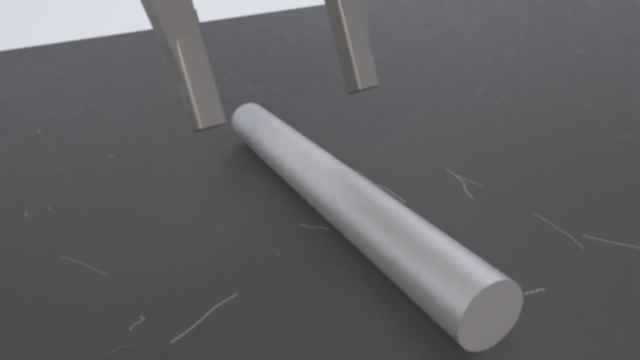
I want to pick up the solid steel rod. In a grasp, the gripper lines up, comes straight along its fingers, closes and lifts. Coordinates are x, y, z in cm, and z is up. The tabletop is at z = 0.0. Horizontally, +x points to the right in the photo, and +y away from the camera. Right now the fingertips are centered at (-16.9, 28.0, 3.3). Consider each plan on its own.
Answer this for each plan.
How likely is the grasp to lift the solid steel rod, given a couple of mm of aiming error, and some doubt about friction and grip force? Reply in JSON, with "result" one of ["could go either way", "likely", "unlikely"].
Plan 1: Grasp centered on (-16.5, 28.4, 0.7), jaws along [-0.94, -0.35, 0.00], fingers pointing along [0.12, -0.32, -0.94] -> {"result": "likely"}
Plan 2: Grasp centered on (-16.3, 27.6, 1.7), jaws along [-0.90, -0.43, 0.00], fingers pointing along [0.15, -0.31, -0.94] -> {"result": "unlikely"}
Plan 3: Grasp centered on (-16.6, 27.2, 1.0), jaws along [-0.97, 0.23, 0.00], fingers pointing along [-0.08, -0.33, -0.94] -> {"result": "unlikely"}
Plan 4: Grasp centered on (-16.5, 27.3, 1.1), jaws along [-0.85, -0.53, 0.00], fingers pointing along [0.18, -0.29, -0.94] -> {"result": "likely"}
